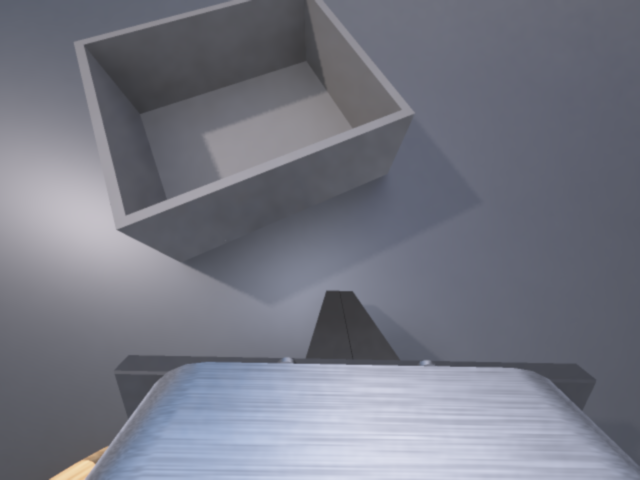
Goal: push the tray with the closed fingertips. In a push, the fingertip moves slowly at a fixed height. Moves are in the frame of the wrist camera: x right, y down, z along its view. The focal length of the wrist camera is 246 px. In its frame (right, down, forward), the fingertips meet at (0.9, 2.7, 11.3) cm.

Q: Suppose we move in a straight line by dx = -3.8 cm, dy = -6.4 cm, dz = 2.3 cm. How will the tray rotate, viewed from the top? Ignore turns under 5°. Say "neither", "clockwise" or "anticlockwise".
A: neither
